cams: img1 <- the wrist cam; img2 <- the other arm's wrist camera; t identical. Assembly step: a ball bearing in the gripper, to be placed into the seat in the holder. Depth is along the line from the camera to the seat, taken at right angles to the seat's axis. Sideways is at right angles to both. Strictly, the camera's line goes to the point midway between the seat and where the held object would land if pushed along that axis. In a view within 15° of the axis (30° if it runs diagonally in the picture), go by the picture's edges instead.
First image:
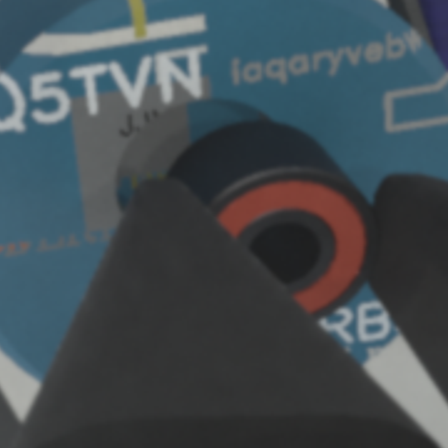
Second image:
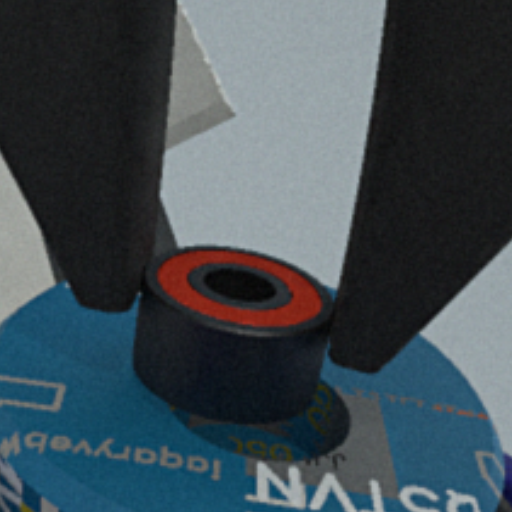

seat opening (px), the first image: [204, 179]
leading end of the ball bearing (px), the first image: [247, 199]
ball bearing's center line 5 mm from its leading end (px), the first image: [265, 225]
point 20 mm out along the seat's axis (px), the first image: [276, 290]
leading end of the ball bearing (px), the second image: [224, 370]
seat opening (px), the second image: [258, 402]
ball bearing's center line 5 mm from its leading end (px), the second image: [232, 328]
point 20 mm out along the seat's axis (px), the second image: [293, 223]
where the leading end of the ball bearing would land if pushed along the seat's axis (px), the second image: [221, 384]
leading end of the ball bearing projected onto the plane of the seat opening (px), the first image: [241, 190]
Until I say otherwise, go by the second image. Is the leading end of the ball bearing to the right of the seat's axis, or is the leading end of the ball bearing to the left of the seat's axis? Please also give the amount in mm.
4.2 mm left
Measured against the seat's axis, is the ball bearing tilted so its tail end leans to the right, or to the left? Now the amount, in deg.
0°
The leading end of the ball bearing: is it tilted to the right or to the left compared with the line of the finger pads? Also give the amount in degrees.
0°
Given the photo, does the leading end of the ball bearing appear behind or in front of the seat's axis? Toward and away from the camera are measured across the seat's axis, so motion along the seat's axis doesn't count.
behind
